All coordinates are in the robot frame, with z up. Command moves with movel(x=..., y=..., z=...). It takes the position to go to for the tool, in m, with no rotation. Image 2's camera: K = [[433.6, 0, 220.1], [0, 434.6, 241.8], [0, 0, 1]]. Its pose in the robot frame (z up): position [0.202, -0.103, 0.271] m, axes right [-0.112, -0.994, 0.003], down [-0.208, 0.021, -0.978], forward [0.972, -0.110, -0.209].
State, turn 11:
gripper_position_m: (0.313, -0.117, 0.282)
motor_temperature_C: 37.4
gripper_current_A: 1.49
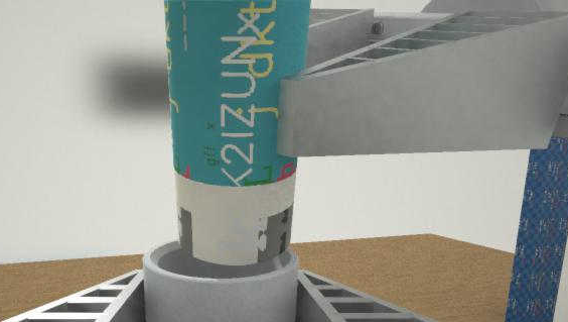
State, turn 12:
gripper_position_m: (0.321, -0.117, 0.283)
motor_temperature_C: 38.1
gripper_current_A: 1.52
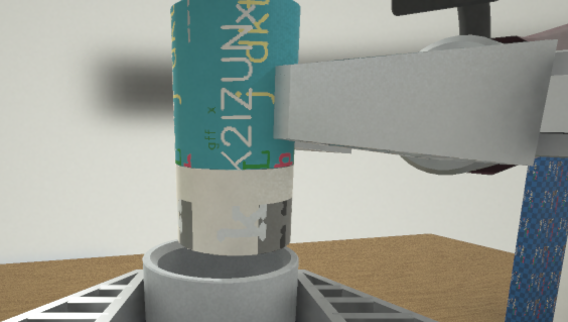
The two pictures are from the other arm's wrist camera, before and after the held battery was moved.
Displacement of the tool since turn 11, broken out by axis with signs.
(0.008, 0.000, 0.001)

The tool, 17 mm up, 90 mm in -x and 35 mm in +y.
movel(x=0.231, y=-0.082, z=0.300)

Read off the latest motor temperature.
38.1 C

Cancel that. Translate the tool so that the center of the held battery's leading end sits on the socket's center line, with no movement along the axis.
movel(x=0.316, y=-0.112, z=0.283)
